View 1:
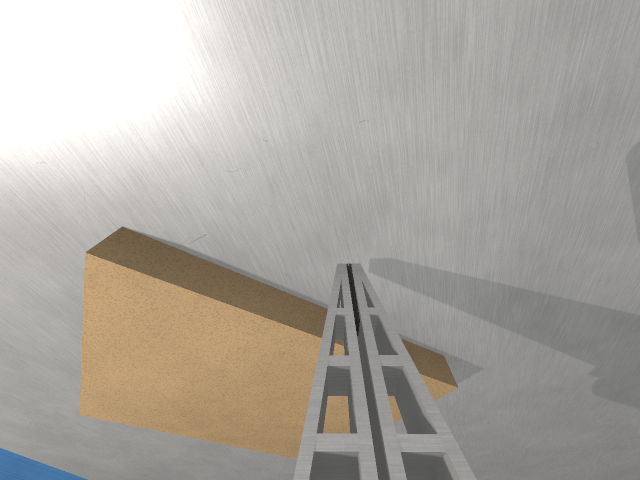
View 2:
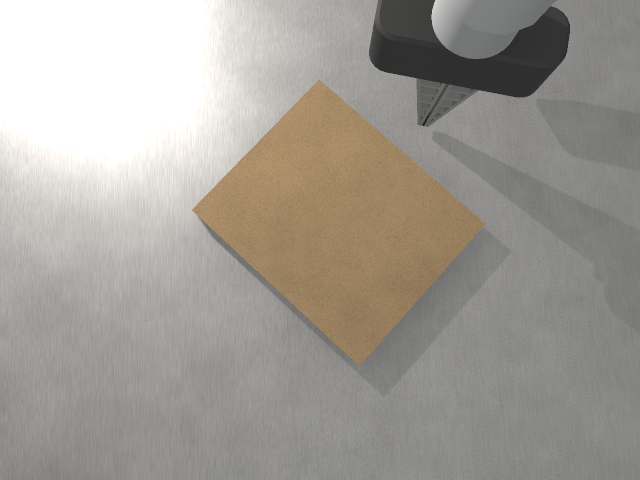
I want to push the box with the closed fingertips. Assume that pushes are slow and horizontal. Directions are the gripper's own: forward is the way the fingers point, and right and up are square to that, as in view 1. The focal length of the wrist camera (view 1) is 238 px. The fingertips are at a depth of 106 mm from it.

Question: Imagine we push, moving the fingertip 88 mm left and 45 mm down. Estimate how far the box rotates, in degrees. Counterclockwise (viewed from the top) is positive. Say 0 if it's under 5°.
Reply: 22

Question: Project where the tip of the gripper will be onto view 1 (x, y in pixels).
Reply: (187, 334)

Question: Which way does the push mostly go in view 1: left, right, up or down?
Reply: left

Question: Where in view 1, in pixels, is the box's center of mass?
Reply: (255, 386)
